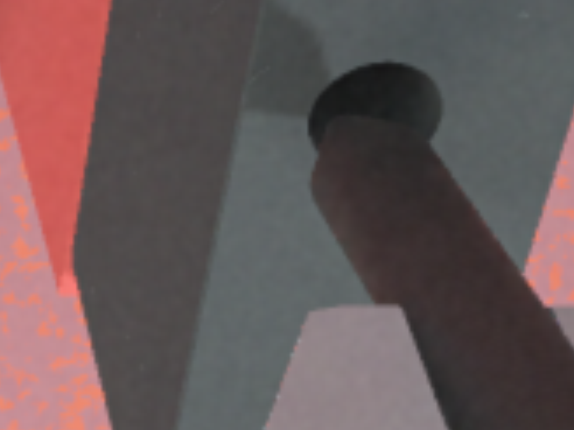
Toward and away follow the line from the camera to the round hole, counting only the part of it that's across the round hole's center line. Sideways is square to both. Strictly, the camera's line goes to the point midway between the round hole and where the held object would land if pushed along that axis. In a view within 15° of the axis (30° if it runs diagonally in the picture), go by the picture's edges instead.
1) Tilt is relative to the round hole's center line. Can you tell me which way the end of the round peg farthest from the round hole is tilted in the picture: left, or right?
Right
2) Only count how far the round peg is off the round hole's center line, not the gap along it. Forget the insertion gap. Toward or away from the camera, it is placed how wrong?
Too much toward the camera
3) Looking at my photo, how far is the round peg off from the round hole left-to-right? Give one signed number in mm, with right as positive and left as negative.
-2 mm
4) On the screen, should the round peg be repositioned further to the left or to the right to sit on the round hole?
It should be repositioned further to the right.
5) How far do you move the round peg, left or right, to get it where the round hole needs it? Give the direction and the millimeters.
2 mm right
